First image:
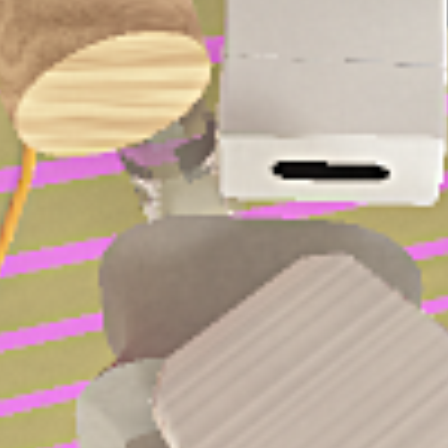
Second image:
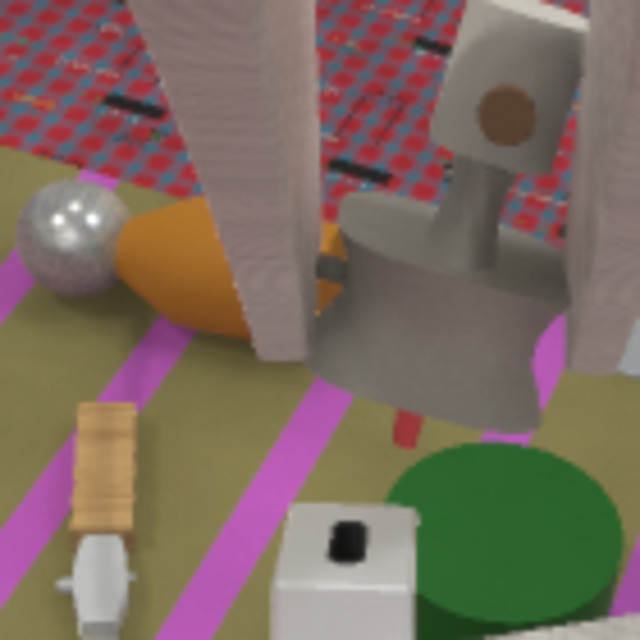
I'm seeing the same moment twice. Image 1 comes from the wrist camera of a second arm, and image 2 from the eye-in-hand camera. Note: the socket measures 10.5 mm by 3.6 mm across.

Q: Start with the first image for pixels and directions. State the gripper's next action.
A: Tilt the held insert's rear end 14° away from the camera, pivoting on its tip. Shift the held insert 5 mm right and 5 mm away from the camera. Then slide it straight in.
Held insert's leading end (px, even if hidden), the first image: (266, 246)
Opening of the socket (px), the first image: (330, 171)
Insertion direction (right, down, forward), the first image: [0.01, -0.86, 0.51]
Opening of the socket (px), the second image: (348, 542)
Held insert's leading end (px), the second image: (404, 432)
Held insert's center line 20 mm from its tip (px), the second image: (462, 239)
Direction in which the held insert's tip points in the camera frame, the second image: [-0.30, 0.90, 0.32]
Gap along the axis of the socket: 10 mm
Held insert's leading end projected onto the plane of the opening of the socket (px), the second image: (401, 523)
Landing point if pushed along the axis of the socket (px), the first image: (273, 143)
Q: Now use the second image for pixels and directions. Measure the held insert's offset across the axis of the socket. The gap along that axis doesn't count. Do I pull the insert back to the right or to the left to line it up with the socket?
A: left
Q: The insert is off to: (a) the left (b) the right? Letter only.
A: b
